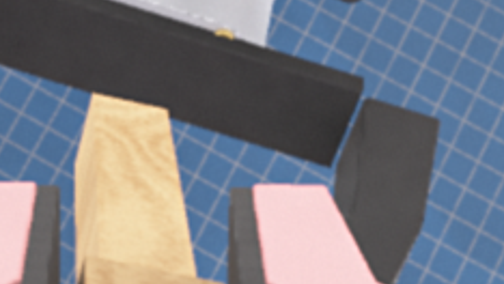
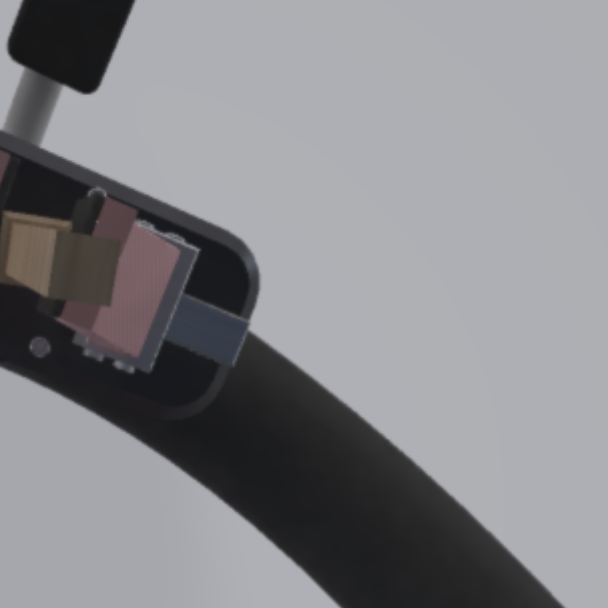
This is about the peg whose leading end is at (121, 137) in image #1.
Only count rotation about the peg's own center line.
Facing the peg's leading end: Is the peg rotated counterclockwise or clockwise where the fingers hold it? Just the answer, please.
counterclockwise

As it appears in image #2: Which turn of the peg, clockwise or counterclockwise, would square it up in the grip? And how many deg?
clockwise, 13 degrees
